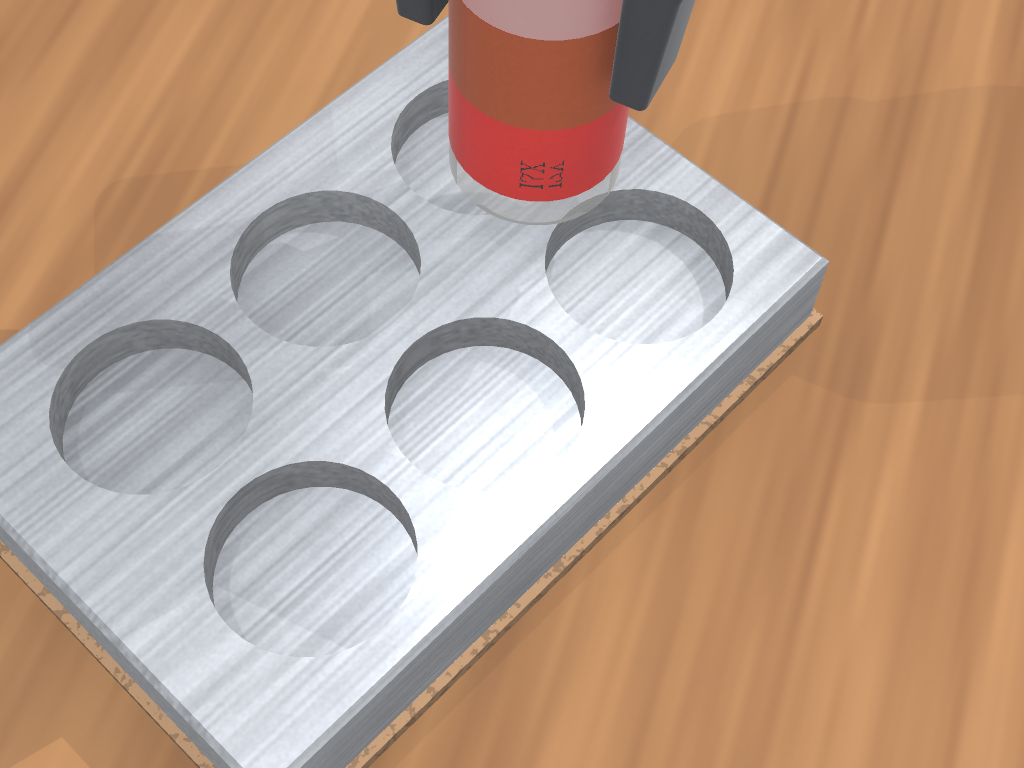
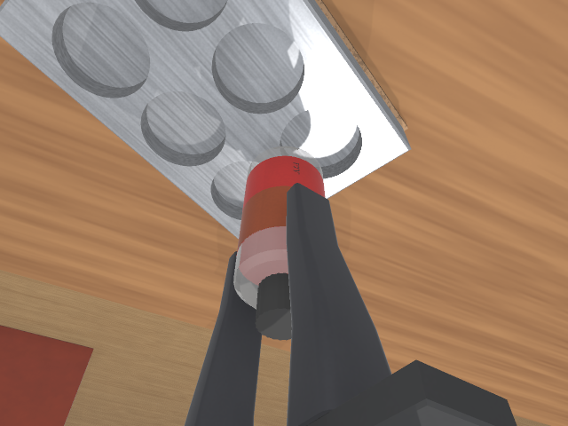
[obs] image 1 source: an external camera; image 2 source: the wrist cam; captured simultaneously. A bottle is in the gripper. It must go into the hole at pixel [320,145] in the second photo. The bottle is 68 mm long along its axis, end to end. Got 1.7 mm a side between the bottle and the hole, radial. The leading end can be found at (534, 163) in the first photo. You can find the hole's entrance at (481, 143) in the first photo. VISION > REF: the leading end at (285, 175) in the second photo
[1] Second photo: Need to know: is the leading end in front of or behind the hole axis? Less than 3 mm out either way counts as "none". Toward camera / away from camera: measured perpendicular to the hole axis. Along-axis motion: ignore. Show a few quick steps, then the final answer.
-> The second photo: leading end at (285, 175), hole at (320, 145)
The first photo: leading end at (534, 163), hole at (481, 143)
Let g be the gap along the axis, d the offset away from the second photo's camera, and s the offset to the right in the second photo
s ≈ -14.3 mm
In the second photo it looks 9.6 mm out along the axis: 0.52 g + 0.85 d + 0.07 s = 9.6
In the first photo it looks 8.9 mm across the axis (right is positive): 0.98 d - 0.2 s = 8.9
Solving: g = 10.3 mm, d = 6.2 mm
So: Behind
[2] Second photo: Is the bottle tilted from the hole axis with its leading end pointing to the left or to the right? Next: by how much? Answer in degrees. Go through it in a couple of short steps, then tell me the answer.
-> Leading end at (285, 175)
50 mm back along its center line: (283, 274)
If it were straight, that would be at (284, 272)
The difference has a component of 1.4 px to the left
At about 3.38 px/mm, that's 1.4 / 3.38 = 0.4 mm
Its tail end leans asin(0.4 / 50) = 0° that way
So: 0°
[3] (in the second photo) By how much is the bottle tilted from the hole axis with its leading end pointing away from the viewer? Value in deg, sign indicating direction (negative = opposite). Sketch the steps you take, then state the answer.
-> If it were straight, the bottle would be seen about 35° from end-on
It's seen about 36° from end-on
Its tail end leans 36 - 35 = 1° away from the viewer, so its leading end points toward the viewer
So: -1
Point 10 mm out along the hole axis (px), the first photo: (481, 105)
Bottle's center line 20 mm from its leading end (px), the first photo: (540, 82)
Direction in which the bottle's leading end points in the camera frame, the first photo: [-0.04, 0.50, 0.86]
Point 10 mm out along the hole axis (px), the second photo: (322, 159)
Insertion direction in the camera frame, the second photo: [0.01, -0.65, 0.76]
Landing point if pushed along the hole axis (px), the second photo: (285, 160)
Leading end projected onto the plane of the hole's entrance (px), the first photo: (532, 200)
